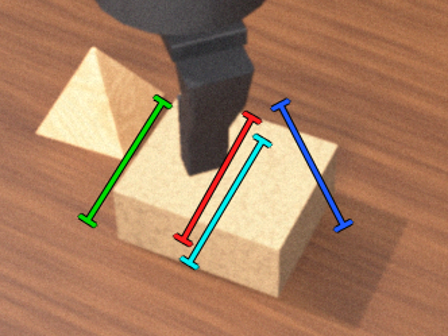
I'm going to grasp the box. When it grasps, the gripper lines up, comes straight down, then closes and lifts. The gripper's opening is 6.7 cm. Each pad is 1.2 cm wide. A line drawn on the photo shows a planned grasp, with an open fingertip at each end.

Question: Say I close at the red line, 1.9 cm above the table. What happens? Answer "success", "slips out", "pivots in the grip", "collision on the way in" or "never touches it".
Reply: success
